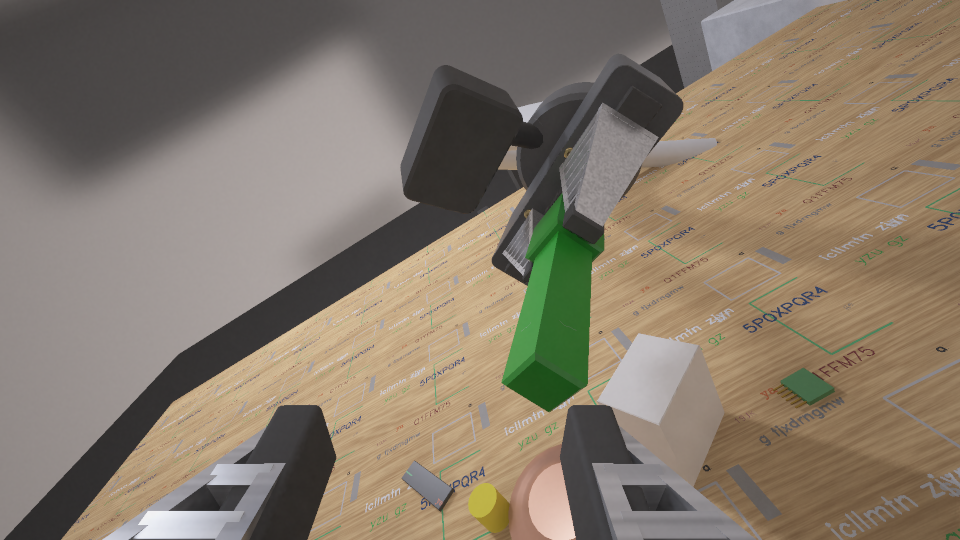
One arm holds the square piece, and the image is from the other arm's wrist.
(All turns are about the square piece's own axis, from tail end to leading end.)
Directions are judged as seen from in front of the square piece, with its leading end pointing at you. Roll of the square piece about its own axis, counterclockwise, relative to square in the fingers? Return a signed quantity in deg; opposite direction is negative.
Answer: -3

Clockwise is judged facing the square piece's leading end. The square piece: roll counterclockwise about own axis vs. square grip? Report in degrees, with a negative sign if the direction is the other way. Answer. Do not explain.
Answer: -3
